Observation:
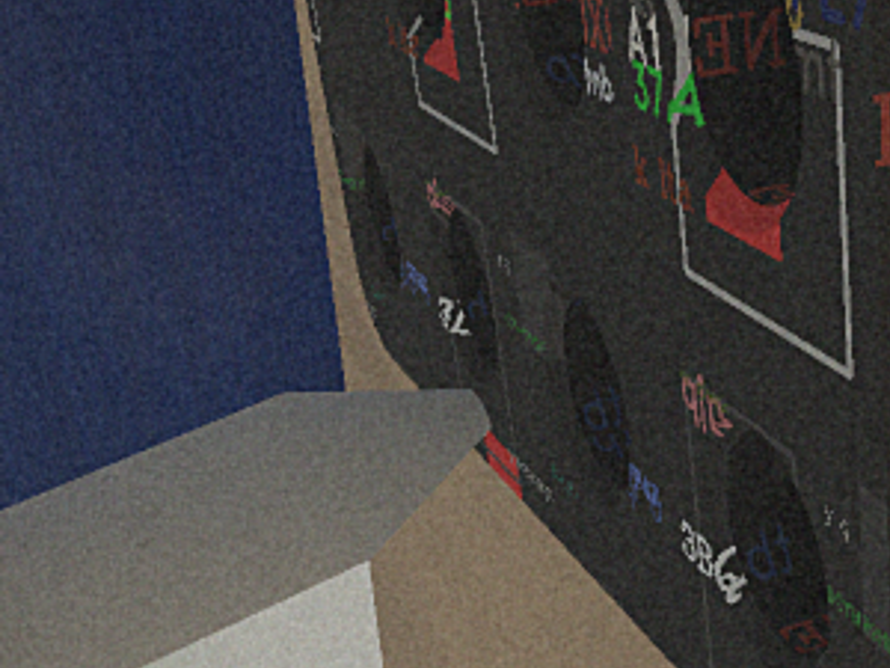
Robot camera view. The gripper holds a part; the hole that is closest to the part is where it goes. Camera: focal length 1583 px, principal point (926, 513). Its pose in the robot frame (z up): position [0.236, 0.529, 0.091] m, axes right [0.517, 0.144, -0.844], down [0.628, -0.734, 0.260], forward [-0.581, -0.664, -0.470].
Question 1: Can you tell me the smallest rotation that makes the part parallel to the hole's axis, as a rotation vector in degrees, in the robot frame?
[-10, -5, 0]
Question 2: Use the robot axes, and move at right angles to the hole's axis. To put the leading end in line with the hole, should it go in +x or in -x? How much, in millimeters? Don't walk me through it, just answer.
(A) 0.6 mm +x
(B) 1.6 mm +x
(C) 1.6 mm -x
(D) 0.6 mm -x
C
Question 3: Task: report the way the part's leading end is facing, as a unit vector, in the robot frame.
[-0.09, 0.17, -0.98]
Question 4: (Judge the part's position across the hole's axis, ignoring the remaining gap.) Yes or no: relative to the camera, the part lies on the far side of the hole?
No
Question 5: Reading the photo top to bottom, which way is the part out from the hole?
Toward the top
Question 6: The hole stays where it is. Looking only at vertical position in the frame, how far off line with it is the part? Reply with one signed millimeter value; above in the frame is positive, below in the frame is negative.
+1.2 mm
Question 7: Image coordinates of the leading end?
(480, 409)
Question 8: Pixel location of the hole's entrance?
(584, 397)
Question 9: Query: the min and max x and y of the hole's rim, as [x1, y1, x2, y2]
[547, 302, 623, 491]
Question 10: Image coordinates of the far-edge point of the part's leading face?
(475, 410)
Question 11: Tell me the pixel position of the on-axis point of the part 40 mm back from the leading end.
(36, 606)
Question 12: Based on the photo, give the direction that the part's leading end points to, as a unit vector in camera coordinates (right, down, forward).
[0.80, -0.43, 0.40]
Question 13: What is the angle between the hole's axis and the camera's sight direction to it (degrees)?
73°
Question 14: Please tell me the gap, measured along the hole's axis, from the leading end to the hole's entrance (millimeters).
10.9 mm
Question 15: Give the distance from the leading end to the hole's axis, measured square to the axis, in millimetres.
3.4 mm
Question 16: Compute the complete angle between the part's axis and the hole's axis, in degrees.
11°
